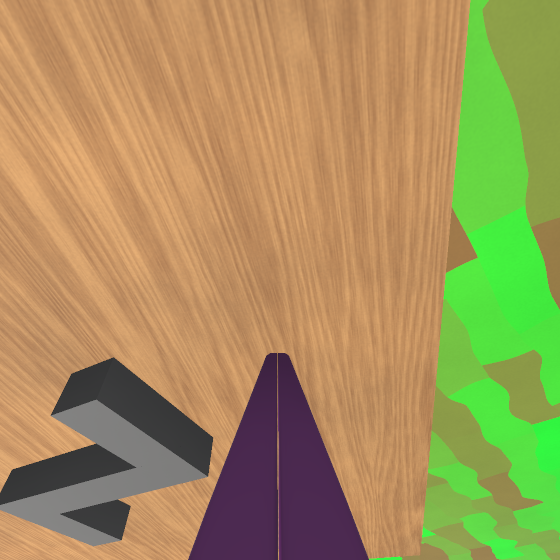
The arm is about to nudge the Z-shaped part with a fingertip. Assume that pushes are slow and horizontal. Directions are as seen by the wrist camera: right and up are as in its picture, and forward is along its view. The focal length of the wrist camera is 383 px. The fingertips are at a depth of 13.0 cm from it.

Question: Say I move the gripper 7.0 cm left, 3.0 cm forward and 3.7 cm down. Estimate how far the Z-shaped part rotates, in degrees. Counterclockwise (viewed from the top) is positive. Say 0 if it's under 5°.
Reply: 9

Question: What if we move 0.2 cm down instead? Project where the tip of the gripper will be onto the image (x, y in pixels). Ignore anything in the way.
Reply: [277, 363]

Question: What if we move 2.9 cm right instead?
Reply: [362, 356]
